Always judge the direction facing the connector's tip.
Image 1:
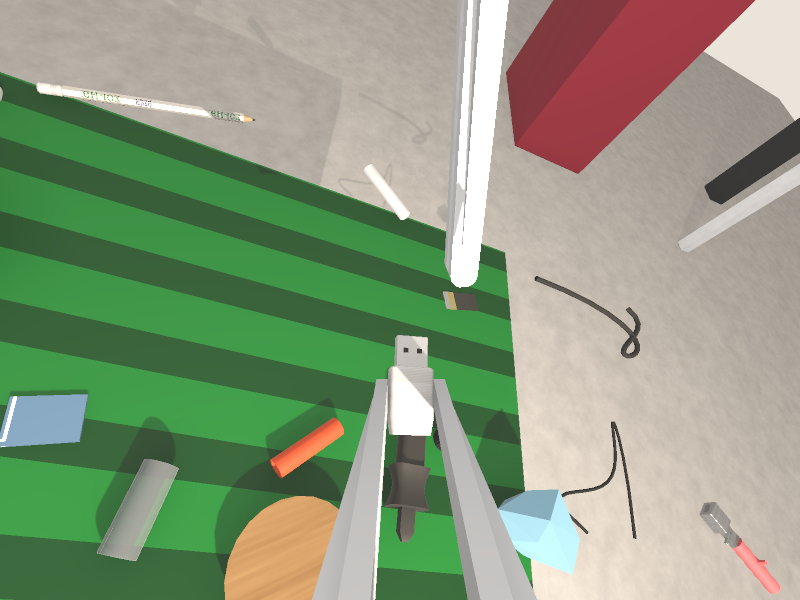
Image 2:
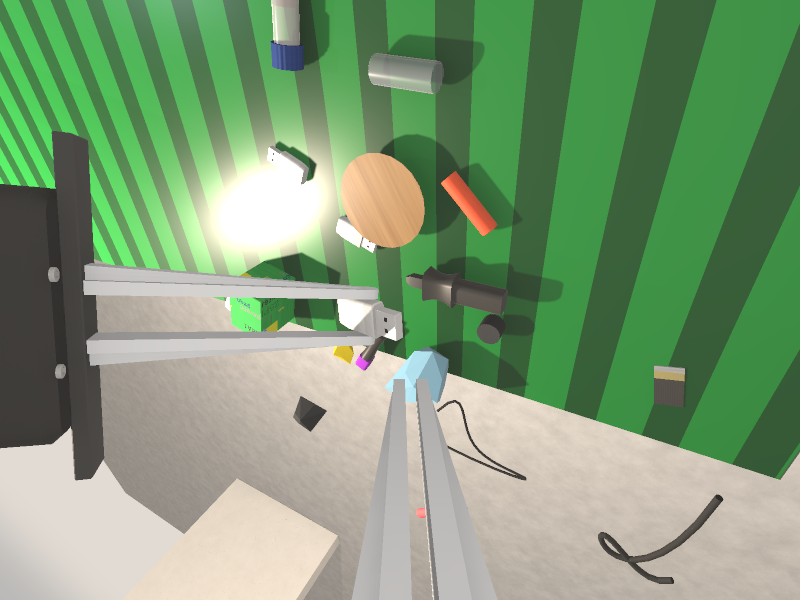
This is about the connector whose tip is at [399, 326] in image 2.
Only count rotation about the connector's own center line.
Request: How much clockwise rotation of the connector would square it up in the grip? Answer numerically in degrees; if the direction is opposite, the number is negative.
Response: 13
